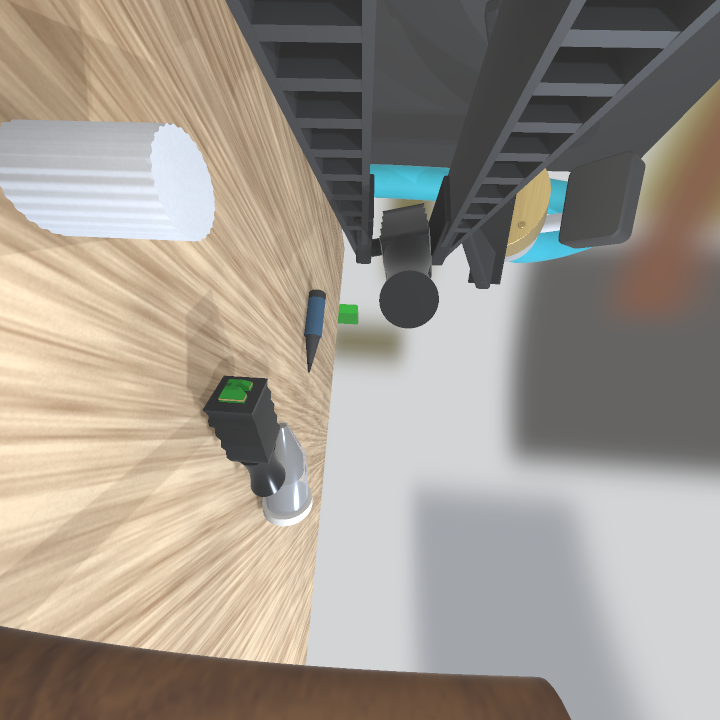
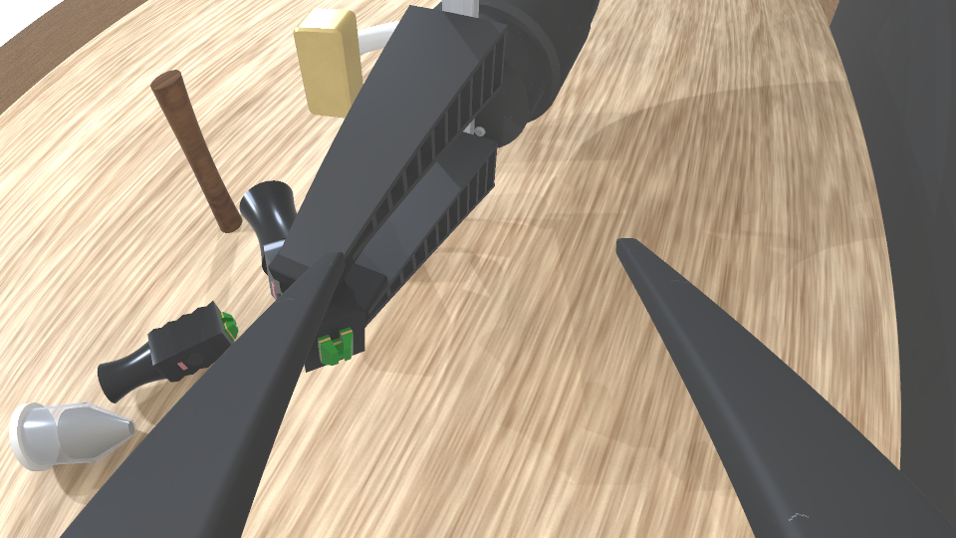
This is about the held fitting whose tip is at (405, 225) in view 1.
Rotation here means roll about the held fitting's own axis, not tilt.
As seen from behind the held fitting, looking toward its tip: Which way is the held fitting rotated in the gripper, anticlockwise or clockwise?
Anticlockwise
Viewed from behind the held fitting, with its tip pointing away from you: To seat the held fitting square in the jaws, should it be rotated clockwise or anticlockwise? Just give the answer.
Clockwise
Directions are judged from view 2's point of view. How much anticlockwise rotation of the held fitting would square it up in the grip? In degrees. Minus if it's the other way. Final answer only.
13
